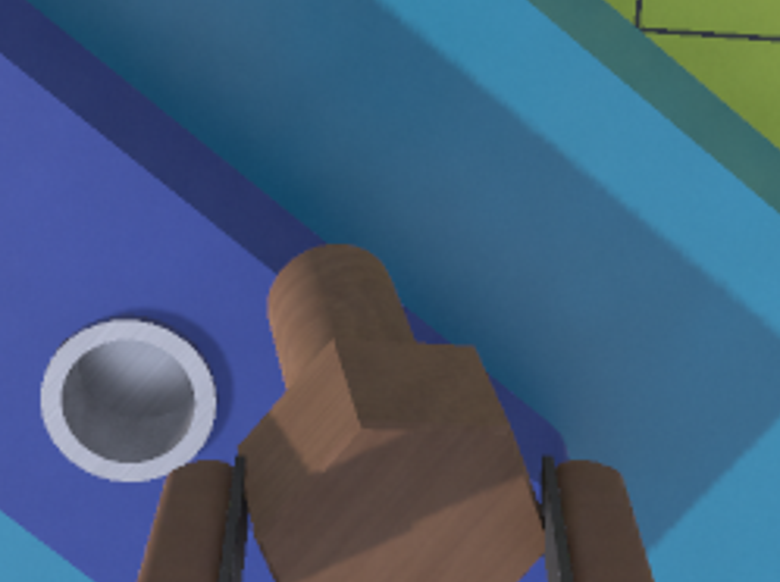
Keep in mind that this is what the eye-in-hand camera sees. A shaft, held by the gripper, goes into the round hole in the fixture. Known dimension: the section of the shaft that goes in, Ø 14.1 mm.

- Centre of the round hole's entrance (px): (128, 401)
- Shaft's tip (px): (330, 300)
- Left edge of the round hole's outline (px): (62, 389)
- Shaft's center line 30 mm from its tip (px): (388, 481)
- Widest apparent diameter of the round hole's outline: 134 px
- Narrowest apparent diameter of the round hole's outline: 122 px
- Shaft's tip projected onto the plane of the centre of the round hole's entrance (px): (333, 263)
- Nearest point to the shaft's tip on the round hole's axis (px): (114, 445)
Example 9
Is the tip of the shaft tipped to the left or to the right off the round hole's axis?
Left
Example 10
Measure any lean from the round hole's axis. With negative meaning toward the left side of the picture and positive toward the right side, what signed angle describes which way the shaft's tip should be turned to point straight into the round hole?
+13.2°
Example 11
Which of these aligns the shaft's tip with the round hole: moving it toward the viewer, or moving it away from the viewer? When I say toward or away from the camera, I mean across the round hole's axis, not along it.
Away
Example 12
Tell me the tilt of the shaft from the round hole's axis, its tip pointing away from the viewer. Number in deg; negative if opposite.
-4.2
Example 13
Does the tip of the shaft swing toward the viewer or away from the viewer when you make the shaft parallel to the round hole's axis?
Away
